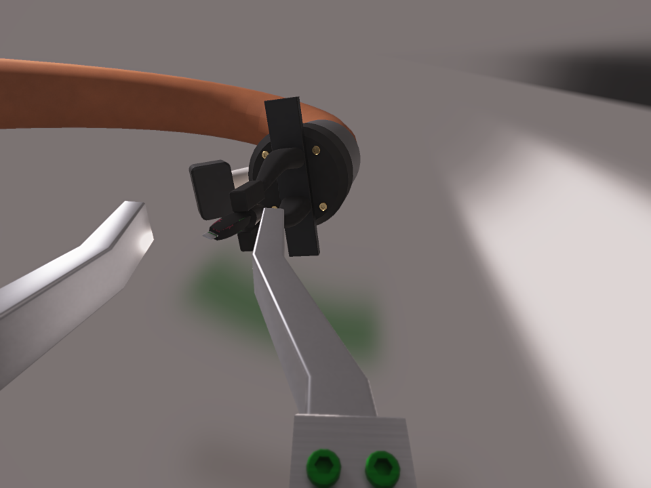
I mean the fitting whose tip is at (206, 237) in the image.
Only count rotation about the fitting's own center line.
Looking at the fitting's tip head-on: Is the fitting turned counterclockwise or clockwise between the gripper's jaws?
clockwise
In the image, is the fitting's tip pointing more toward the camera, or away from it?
toward
